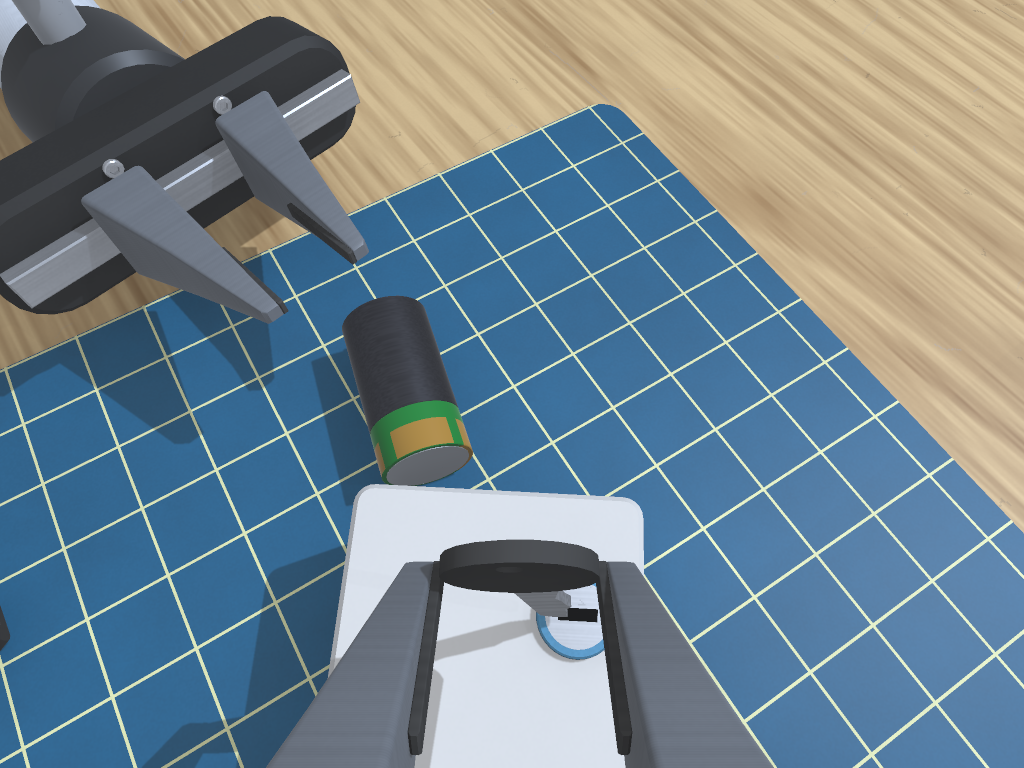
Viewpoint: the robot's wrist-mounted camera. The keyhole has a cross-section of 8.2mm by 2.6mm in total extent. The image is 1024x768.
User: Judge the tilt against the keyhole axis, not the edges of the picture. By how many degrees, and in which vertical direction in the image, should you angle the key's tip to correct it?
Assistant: 3° up
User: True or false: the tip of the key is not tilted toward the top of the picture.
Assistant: True
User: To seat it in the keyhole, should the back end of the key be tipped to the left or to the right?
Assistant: right
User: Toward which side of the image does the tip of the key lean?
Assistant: Right
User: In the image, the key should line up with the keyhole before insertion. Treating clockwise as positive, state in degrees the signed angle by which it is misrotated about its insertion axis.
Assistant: -3°
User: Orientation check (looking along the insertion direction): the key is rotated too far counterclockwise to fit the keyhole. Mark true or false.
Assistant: True
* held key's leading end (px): (561, 611)
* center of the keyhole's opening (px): (577, 614)
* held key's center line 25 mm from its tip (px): (540, 590)
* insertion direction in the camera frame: [0.00, 0.39, 0.92]
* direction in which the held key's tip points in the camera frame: [0.19, 0.43, 0.88]
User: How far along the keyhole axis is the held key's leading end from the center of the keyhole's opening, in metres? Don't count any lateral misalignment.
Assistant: Hard to tell when looking along the axis: about 0.0000 to 0.0070 m. A side view would help.
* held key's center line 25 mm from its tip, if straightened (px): (569, 597)
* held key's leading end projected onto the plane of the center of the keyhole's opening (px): (560, 613)
